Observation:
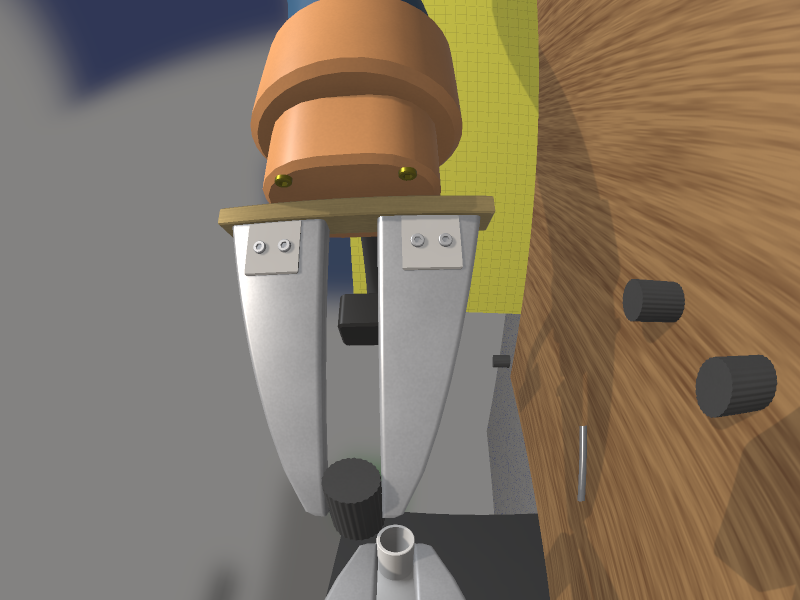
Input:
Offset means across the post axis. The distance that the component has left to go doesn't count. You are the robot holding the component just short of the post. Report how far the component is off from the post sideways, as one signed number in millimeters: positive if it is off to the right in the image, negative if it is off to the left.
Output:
-10.6 mm

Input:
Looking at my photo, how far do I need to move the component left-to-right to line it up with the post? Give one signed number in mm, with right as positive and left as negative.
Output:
+10.6 mm

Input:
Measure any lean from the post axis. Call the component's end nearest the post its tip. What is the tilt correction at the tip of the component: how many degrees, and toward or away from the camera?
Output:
1.9° toward the camera

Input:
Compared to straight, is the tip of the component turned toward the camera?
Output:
No

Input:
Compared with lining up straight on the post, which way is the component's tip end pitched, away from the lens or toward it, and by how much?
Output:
Away from the lens, 1.9°

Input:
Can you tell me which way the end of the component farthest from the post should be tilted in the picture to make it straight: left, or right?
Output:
Right

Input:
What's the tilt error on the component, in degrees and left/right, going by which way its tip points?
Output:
2.1° right

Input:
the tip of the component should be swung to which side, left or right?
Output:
left

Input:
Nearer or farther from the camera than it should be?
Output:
farther
